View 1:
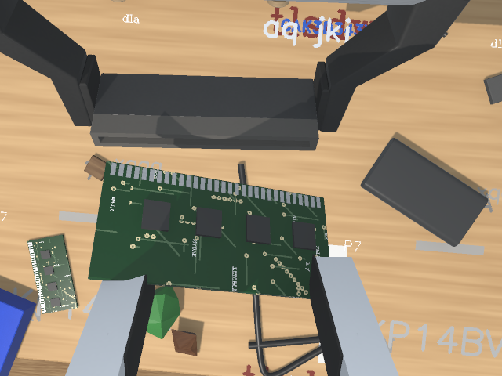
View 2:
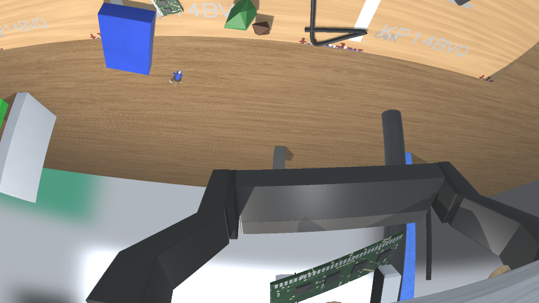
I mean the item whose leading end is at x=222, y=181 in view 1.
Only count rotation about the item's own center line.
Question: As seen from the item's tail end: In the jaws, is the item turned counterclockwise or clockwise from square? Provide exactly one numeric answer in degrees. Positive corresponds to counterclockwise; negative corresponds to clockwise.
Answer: -18
